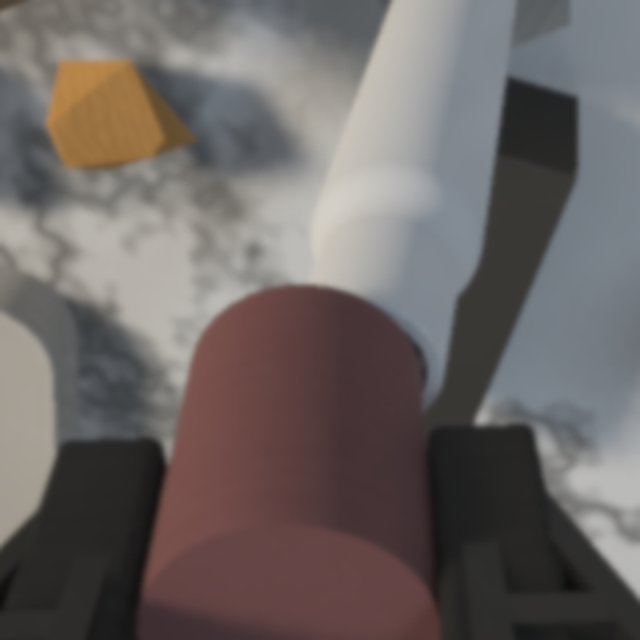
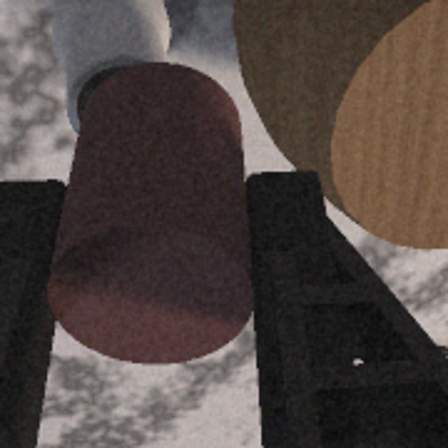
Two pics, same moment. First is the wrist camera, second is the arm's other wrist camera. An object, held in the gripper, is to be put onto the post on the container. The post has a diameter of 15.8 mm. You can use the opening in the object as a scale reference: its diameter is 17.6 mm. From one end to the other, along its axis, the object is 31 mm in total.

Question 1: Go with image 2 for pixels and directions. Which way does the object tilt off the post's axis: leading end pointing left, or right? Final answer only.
right
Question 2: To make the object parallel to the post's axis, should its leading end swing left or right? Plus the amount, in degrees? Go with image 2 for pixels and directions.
left, 9°
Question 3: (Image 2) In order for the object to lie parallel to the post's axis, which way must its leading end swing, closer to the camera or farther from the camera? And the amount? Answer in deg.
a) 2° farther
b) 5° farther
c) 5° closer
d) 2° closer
a
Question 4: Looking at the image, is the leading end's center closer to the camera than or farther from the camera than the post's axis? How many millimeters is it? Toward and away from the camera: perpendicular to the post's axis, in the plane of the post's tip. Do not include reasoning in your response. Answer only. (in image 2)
farther, 2 mm
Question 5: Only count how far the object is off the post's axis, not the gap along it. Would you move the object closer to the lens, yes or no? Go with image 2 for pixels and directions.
Yes
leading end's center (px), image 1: (305,380)
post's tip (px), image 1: (363,368)
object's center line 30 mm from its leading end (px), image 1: (290,620)
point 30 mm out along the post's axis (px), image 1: (303,604)
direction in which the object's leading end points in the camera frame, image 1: [0.00, -0.57, 0.82]
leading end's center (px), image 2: (161,130)
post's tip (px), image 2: (122,106)
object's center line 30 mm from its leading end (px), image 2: (150,291)
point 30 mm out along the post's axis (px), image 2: (144,244)
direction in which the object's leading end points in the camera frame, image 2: [0.00, -0.57, 0.82]
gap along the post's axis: 5 mm
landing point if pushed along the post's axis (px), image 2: (157,113)
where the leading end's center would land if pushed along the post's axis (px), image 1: (314,350)
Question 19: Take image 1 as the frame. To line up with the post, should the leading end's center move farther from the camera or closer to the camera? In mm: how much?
0 mm
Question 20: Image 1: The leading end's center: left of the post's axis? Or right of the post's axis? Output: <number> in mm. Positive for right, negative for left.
-5
